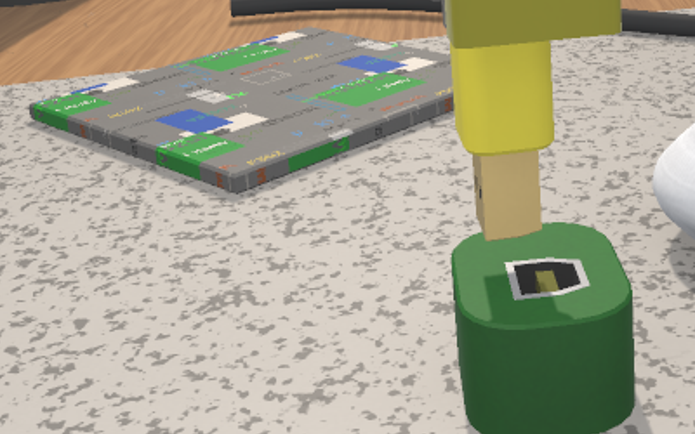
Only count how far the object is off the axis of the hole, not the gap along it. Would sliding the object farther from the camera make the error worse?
Yes

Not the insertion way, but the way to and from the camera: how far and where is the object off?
3.8 mm too far from the camera

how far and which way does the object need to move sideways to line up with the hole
4.4 mm right
